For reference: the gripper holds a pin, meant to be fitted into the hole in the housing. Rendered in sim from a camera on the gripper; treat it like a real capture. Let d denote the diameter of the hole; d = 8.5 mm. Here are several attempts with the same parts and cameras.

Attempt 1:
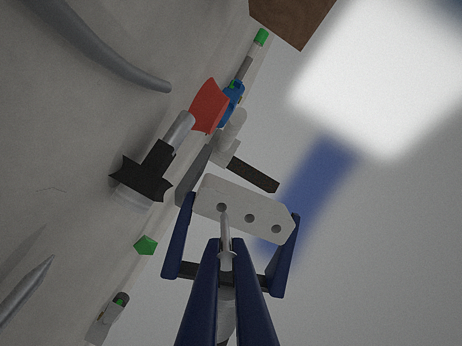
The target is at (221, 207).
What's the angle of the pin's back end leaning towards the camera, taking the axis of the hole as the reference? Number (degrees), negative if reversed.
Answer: 0
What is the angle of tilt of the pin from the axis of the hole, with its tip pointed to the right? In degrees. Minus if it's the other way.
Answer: -2
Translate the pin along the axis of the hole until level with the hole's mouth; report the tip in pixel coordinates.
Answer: (223, 208)
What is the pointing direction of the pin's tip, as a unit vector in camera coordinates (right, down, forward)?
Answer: [-0.06, -0.33, 0.94]

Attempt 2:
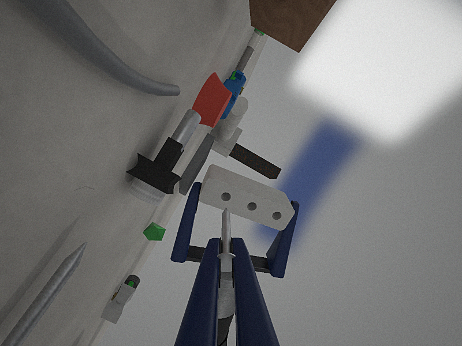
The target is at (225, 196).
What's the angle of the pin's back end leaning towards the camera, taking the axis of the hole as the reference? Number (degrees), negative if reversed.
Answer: 0
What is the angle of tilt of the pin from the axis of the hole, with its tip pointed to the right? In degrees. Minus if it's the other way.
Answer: 0
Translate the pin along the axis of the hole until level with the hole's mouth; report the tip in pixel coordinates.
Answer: (225, 196)
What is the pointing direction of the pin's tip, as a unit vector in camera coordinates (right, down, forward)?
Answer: [-0.02, -0.39, 0.92]

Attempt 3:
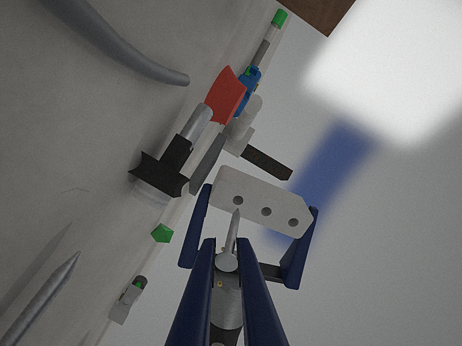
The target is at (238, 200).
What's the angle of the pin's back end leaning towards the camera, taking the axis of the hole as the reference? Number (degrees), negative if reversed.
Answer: 0
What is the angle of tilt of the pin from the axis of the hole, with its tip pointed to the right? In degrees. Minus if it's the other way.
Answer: 7
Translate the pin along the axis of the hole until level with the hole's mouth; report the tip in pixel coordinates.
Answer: (237, 205)
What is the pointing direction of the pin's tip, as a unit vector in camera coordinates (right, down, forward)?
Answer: [0.14, -0.38, 0.91]

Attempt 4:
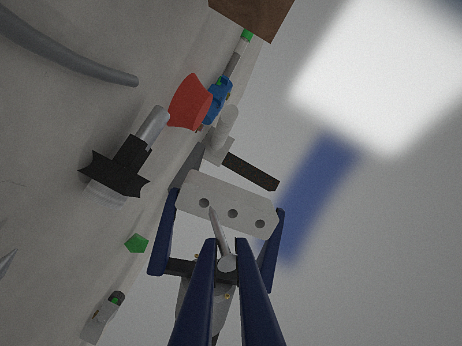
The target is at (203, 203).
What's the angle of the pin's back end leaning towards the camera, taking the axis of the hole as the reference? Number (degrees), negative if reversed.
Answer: -4
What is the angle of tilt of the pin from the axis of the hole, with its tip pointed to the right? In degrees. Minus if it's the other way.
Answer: -15
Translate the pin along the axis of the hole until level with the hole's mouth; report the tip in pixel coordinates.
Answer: (210, 203)
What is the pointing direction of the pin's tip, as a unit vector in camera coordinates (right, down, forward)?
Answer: [-0.27, -0.43, 0.86]

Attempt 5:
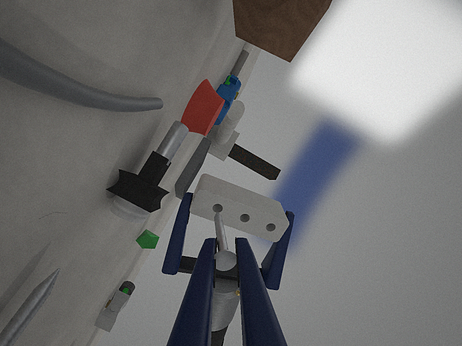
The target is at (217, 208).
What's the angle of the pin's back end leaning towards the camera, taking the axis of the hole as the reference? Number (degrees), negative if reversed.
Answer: 6
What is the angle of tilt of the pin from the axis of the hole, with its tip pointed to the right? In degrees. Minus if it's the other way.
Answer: -6
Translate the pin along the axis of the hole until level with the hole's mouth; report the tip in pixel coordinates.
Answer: (217, 206)
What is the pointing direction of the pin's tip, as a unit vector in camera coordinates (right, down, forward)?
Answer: [-0.14, -0.30, 0.94]

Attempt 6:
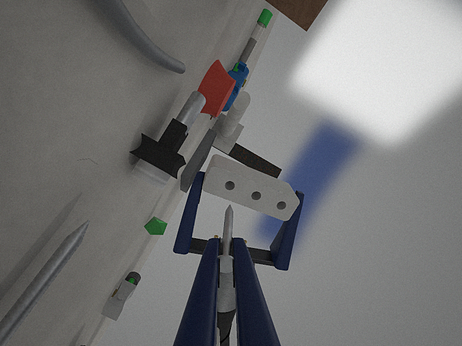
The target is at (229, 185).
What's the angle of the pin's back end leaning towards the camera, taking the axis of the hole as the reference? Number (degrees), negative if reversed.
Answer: -4
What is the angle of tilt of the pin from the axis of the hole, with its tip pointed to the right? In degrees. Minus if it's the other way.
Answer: 4
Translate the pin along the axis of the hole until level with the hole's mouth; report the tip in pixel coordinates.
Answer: (229, 193)
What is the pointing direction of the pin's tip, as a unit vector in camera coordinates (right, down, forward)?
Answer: [0.04, -0.46, 0.89]

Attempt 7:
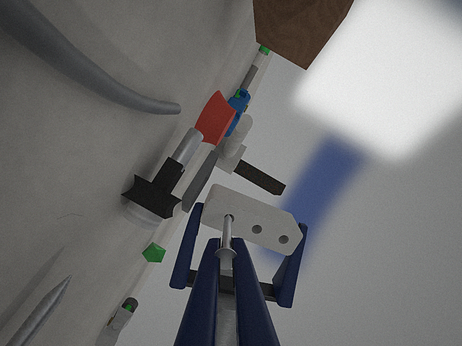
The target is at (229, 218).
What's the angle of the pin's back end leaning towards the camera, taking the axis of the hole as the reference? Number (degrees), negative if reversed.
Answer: 5
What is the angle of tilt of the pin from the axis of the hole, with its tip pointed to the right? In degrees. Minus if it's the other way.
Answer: 1
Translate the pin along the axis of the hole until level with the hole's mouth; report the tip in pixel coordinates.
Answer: (228, 213)
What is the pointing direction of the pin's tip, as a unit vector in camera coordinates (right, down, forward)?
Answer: [0.02, -0.24, 0.97]

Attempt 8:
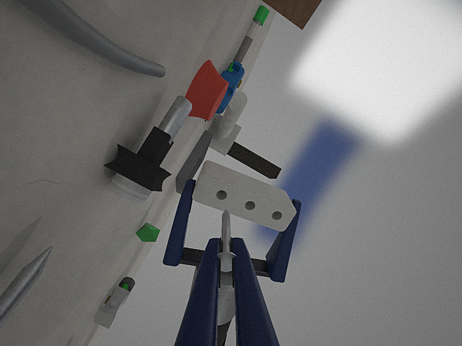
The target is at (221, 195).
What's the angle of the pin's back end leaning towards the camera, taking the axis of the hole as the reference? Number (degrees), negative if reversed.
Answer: 2
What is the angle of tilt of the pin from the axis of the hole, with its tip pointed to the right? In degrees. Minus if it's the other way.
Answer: 0
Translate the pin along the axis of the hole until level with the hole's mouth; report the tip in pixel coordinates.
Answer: (225, 205)
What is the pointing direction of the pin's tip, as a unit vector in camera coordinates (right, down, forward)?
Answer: [-0.03, -0.36, 0.93]
